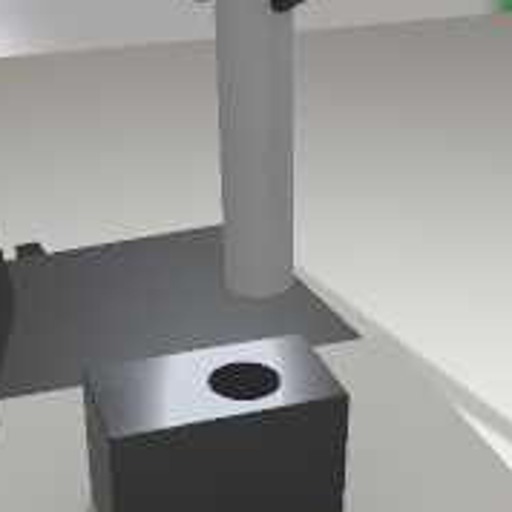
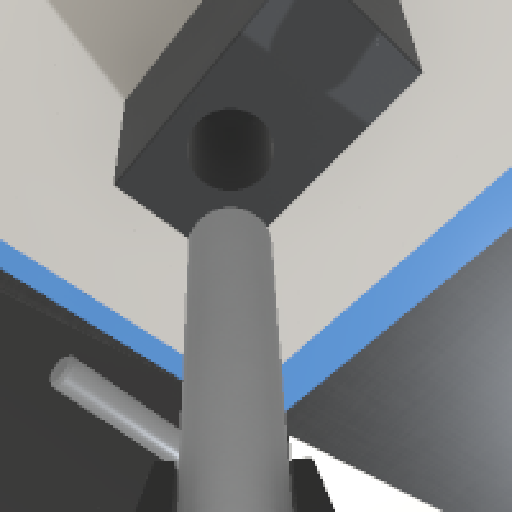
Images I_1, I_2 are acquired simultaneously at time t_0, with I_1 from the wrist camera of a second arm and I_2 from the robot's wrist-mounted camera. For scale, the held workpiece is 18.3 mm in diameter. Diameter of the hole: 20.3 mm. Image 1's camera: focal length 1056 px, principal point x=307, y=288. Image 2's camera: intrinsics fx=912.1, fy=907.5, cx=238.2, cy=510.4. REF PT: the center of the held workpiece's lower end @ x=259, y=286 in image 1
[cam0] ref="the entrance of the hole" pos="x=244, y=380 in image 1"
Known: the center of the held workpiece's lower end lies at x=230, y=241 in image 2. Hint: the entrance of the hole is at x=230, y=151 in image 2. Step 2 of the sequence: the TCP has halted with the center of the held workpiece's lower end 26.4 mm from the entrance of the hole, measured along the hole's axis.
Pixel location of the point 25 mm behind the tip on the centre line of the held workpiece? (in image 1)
x=257, y=202
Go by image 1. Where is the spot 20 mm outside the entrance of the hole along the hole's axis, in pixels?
x=244, y=317
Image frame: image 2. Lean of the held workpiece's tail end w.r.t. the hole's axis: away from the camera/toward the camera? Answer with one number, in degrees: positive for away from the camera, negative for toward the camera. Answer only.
-3
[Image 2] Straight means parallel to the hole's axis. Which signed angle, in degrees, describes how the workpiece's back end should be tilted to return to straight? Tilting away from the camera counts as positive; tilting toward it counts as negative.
+3°
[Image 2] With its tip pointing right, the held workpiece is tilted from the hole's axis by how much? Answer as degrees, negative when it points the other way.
0
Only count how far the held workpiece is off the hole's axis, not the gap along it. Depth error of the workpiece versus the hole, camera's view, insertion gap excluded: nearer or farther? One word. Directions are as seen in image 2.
farther
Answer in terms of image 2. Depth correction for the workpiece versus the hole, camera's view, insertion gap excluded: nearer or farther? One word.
nearer
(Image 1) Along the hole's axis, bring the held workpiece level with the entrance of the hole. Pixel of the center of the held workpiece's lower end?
x=258, y=369
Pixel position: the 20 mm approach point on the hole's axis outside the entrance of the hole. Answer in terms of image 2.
x=231, y=197
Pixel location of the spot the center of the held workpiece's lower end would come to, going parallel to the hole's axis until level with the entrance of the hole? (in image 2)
x=229, y=178
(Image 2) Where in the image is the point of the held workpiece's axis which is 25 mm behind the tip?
x=231, y=306
